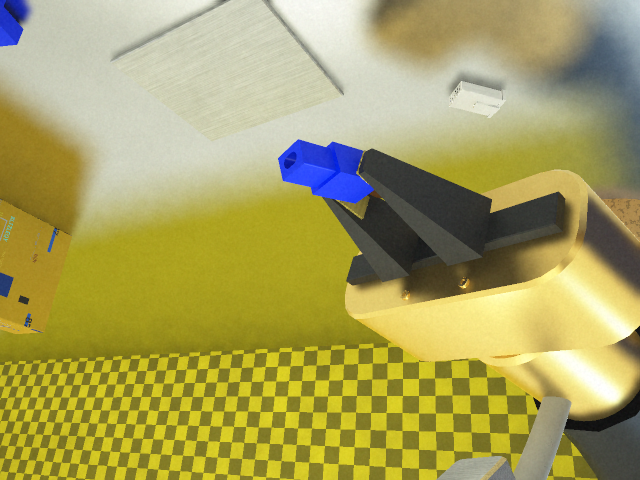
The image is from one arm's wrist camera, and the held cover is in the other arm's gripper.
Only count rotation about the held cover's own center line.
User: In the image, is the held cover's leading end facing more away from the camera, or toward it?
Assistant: Toward
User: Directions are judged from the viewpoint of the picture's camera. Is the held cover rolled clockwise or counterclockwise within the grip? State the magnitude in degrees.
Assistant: Counterclockwise, 13 deg
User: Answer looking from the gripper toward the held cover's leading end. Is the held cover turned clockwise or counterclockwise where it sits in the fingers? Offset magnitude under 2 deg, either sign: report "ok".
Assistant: Clockwise
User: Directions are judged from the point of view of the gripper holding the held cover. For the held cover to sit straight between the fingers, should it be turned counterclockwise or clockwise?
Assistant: Counterclockwise
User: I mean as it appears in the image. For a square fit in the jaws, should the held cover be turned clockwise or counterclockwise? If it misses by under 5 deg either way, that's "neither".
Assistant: Clockwise
